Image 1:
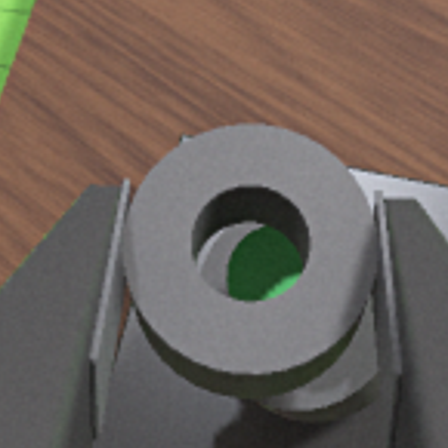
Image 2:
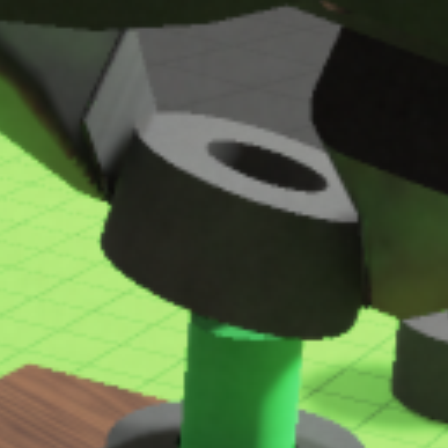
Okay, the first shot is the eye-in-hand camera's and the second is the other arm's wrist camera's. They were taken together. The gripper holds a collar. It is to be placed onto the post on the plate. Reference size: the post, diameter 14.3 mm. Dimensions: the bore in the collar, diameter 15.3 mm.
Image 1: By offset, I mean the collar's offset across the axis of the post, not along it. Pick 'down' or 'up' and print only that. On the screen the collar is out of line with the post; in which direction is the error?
down

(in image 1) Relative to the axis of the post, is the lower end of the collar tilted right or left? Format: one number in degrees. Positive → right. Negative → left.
-14

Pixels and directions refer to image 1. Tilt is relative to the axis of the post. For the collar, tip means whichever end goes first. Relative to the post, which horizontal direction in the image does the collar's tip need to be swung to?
Right

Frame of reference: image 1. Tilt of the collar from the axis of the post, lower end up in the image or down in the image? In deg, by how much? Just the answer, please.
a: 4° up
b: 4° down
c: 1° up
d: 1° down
b
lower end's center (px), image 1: (249, 276)
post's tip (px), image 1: (274, 273)
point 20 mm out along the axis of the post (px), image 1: (242, 238)
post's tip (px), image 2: (247, 319)
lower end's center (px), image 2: (227, 281)
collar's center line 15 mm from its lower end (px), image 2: (267, 166)
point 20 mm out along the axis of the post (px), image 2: (260, 160)
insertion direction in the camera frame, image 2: [-0.04, 0.90, 0.44]
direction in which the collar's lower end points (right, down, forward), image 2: [-0.28, 0.86, 0.44]
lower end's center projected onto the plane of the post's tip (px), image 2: (224, 319)
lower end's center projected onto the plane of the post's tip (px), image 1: (257, 283)

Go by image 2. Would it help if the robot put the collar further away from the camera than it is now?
Yes
